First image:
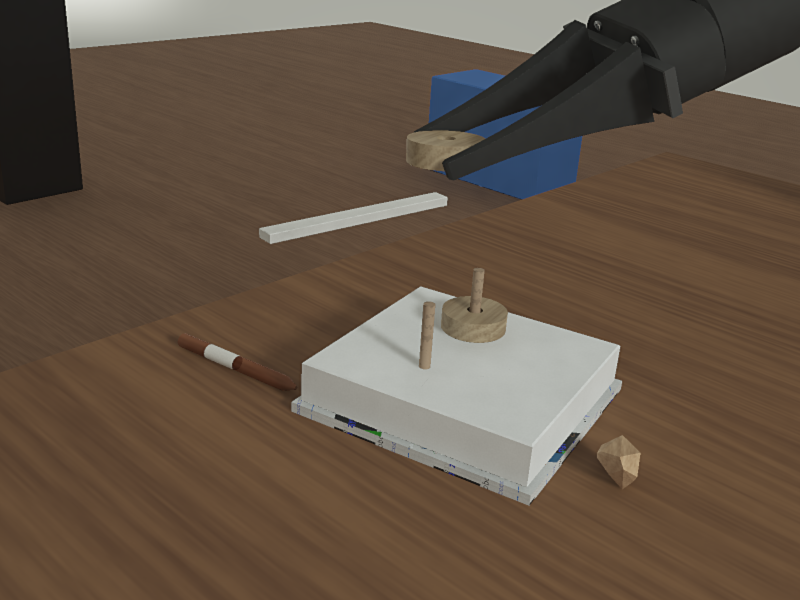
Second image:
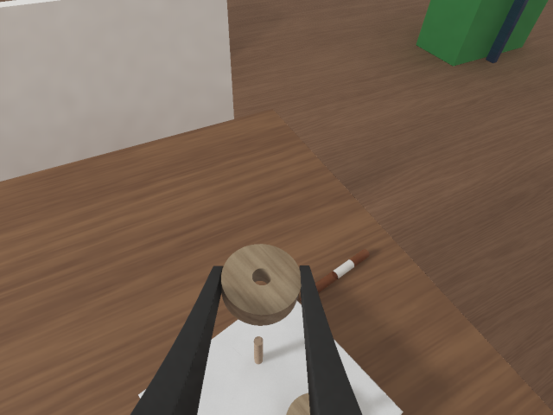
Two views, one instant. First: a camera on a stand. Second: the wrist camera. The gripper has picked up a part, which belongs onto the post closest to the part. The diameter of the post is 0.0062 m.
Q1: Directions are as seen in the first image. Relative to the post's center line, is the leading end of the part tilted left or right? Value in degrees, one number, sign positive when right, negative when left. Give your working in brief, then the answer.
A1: Leading end at [445, 162]
10 mm back along its center line: [446, 141]
If it were straight, that would be at [446, 141]
The difference has a component of 0.6 px left
At about 2.14 px/mm, that's 0.6 / 2.14 = 0.3 mm
Its back end leans asin(0.3 / 10) = 2° that way, so its leading end points right
Answer: 2

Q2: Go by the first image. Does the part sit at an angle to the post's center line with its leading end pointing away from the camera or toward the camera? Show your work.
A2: If it were straight, the part would be seen about 74° from end-on
It's seen about 77° from end-on
Its back end leans 77 - 74 = 3° away from the camera, so its leading end points toward the camera
Answer: Toward

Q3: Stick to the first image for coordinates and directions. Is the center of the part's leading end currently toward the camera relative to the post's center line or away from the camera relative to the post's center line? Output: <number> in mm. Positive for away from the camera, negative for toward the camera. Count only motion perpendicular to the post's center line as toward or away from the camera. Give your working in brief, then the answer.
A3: The first image: leading end at [445, 162], post at [429, 304]
The second image: leading end at [260, 289], post at [258, 340]
Let g be the gap along the axis, d the offset away from the first image's camera, and s the offset to the right in the first image
s ≈ 2.2 mm
In the first image it looks 67.1 mm out along the axis: 0.91 g + 0.42 d = 67.1
In the second image it looks 0.8 mm across the axis (right is positive): 0.91 d - 0.41 s = 0.8
Solving: g = 72.9 mm, d = 1.9 mm
Answer: 1.9
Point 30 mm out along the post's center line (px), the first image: [433, 248]
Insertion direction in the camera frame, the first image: [-0.06, 0.91, 0.42]
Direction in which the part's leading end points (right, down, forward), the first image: [-0.03, 0.93, 0.37]
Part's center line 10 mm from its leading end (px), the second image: [261, 278]
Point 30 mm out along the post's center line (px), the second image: [258, 321]
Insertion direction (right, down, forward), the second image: [-0.04, 0.67, 0.74]
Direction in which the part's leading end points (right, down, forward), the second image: [-0.10, 0.67, 0.74]
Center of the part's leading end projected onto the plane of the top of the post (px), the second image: [259, 345]
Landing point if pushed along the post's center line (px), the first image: [434, 302]

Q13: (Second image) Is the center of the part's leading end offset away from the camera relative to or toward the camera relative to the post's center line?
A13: Toward

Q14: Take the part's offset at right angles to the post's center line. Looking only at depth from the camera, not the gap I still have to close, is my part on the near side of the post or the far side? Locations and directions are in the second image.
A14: It's on the near side.
